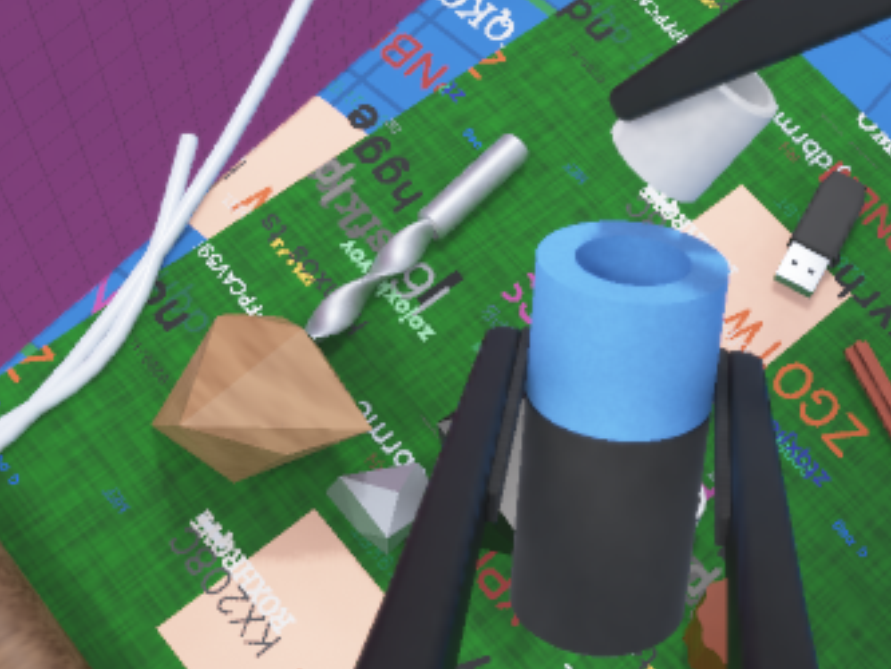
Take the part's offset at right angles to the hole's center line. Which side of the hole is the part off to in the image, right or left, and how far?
Right, 1 mm

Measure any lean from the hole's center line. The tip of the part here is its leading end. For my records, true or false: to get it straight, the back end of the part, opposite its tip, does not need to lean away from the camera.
False

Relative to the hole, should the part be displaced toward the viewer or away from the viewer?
Toward the viewer

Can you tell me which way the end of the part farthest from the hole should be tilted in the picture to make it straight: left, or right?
Left

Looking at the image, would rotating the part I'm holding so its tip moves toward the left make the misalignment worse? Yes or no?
Yes

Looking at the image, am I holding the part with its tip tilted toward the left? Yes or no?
Yes
